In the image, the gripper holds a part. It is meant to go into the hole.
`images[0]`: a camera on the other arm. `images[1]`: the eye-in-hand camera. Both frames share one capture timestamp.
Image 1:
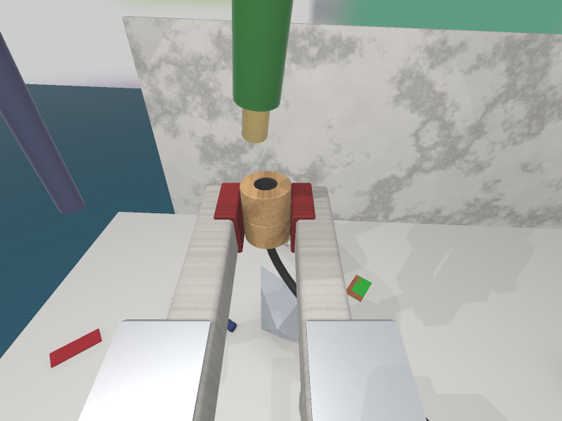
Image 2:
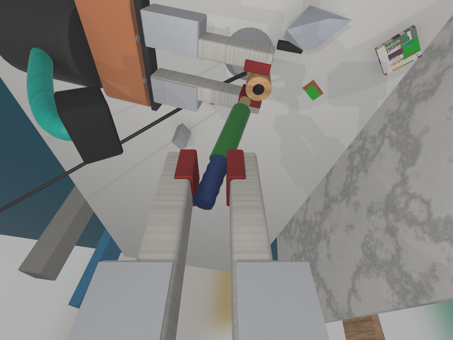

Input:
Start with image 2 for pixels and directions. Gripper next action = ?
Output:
Swing the part's back end 11.9 degrees right and 5.3 degrees to the near side, pivoting on its tip. Move the part 9.4 mm right and 3.8 mm to the far side. Then guide it straight in.
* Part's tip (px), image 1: (254, 135)
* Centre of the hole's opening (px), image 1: (265, 183)
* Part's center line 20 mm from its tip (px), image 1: (258, 67)
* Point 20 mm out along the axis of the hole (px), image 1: (263, 134)
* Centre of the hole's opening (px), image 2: (258, 89)
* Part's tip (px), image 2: (245, 100)
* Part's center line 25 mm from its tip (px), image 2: (235, 123)
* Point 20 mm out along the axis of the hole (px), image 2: (258, 103)
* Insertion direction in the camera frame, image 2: [0.10, -0.74, 0.67]
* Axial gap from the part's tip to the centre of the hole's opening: 23.6 mm
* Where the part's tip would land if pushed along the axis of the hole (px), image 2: (246, 85)
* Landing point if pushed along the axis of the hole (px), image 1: (258, 198)
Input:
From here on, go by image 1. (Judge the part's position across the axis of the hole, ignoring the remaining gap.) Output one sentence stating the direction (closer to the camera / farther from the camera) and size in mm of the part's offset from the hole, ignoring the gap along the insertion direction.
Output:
The part is 9.7 mm closer to the camera.
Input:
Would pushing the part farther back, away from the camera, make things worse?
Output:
No
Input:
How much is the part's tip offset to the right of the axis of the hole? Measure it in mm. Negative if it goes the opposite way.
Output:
-2.9
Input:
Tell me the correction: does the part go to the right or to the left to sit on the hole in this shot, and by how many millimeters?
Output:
To the right, 2.9 millimeters
